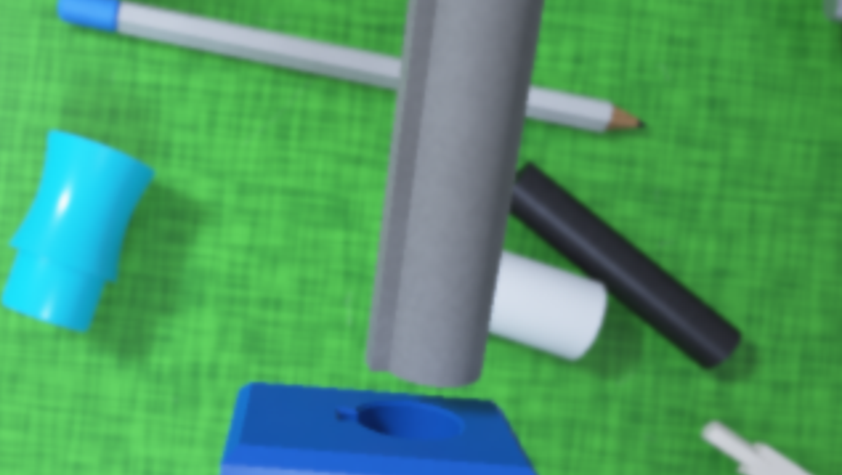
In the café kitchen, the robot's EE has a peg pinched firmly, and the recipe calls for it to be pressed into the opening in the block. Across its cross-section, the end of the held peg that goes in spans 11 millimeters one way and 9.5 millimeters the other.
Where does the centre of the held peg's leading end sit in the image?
(431, 367)

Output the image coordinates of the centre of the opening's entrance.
(408, 418)

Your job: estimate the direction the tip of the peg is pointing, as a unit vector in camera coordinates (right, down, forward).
[-0.07, 0.94, 0.35]

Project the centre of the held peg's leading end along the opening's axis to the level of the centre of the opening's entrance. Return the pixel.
(426, 411)

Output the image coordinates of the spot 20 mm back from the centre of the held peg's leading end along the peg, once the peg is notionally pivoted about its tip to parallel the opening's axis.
(454, 156)

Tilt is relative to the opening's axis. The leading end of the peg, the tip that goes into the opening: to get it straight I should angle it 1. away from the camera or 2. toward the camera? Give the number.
2

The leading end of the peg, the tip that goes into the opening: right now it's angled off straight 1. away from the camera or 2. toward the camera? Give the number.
1

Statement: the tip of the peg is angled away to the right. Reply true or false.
false

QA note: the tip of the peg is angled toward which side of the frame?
Left

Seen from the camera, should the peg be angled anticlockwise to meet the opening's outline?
No

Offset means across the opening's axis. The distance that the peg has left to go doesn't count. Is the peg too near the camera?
No
